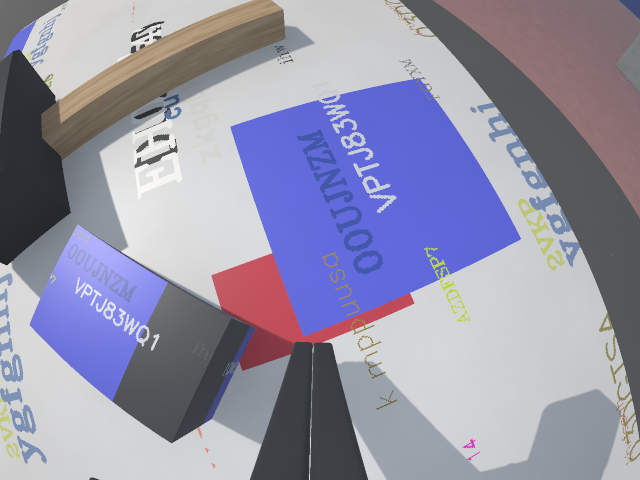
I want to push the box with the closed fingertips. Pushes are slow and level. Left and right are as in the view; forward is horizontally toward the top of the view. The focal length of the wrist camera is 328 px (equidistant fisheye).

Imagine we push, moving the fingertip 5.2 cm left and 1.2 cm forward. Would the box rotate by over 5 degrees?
Yes.

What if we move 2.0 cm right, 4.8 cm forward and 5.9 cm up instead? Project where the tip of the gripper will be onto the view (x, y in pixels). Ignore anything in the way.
[413, 99]
